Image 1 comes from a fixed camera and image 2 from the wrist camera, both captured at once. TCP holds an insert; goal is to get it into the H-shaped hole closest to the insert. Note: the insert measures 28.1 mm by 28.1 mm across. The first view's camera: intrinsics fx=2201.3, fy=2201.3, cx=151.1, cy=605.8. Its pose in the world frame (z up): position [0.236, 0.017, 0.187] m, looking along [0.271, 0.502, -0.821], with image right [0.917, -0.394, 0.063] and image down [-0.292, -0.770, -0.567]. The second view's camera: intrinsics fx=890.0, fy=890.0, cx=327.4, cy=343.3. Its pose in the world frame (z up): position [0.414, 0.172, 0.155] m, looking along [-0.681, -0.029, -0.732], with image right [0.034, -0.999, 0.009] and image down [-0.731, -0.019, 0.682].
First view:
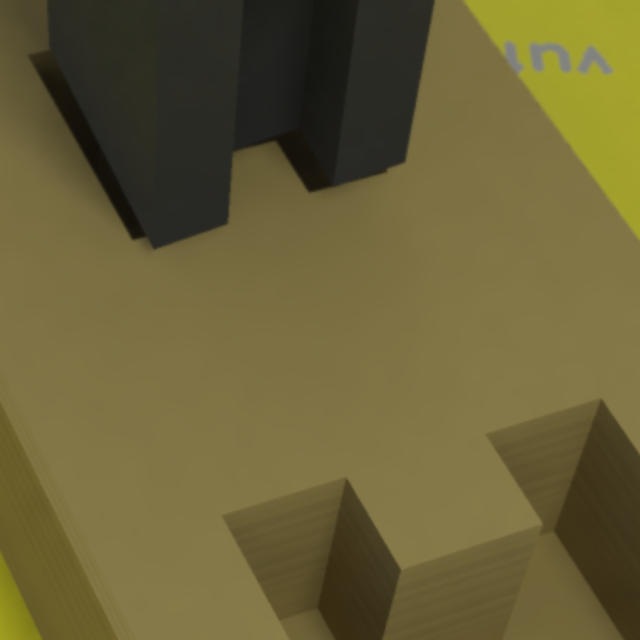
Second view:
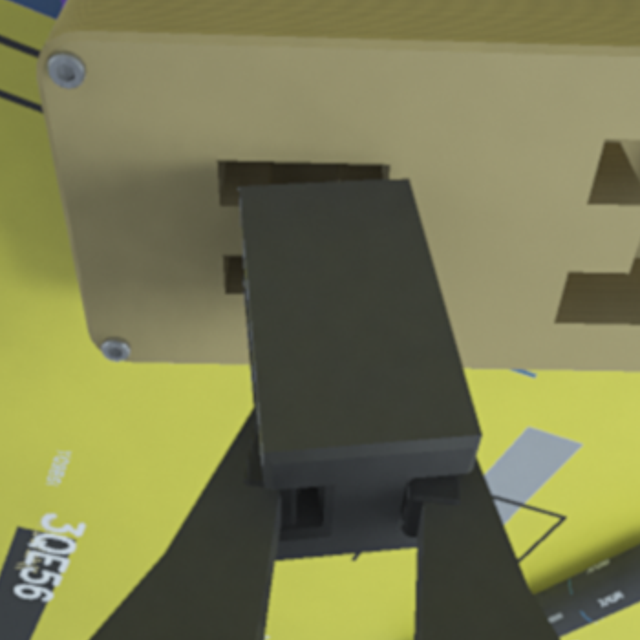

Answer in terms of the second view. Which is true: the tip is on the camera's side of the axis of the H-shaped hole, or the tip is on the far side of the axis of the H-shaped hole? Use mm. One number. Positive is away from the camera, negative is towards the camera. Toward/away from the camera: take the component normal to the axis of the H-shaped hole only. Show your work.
The second view: tip at (321, 241), H-shaped hole at (302, 232)
The first view: tip at (224, 110), H-shaped hole at (205, 112)
Let g be the gap along the axis, d the offset away from the second view's camera, and s the offset to the right in the second view
s ≈ 3.3 mm
In the second view it looks 1.4 mm out along the axis: 0.59 g + 0.81 d - 0.01 s = 1.4
In the first view it looks 0.4 mm out along the axis: 0.74 g - 0.33 d - 0.59 s = 0.4
Solving: g = 3.0 mm, d = -0.4 mm
Answer: -0.4
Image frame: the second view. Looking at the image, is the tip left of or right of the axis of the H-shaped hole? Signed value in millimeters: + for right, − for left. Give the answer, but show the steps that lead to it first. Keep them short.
Tip at (321, 241), H-shaped hole at (302, 232)
Gap along the axis ≈ 3.1 mm
Pushed straight in, it lands at (321, 231)
Its miss has a component of 18.6 px right
Scale that way ≈ 5.6 px/mm
Offset = 18.6 / 5.6 = 3.3 mm
Answer: 3.3
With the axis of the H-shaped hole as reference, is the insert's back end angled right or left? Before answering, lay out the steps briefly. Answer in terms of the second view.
Tip at (321, 241)
50 mm back along its center line: (363, 484)
If it were straight, that would be at (322, 462)
The difference has a component of 42.0 px right
At about 7.27 px/mm, that's 42.0 / 7.27 = 5.8 mm
Its back end leans asin(5.8 / 50) = 7° that way, so its tip points left
Answer: Right
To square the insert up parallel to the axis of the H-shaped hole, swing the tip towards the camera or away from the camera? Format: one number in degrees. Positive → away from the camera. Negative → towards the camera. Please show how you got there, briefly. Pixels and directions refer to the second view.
Tip at (321, 241)
50 mm back along its center line: (363, 484)
If it were straight, that would be at (322, 462)
The difference has a component of 25.1 px away from the camera
At about 4.6 px/mm, that's 25.1 / 4.6 = 5.5 mm
Its back end leans asin(5.5 / 50) = 6° that way, so its tip points towards the camera
Answer: 6
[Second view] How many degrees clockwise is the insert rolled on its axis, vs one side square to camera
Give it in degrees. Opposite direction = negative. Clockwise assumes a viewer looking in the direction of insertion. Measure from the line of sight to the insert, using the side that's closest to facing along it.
9
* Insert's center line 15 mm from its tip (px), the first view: (230, 12)
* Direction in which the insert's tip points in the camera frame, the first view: [-0.01, 0.44, 0.90]
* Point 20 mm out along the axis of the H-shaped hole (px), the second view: (301, 305)
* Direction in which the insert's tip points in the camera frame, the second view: [-0.12, -0.75, 0.65]
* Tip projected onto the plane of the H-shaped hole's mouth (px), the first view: (221, 132)
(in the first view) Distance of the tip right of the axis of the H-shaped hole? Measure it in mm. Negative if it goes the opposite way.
2.0
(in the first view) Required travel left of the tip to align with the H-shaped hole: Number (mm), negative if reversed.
2.0
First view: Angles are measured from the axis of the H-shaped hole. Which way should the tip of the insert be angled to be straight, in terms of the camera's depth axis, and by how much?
Toward the camera, 9°
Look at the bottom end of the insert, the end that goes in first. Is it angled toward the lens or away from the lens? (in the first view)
away
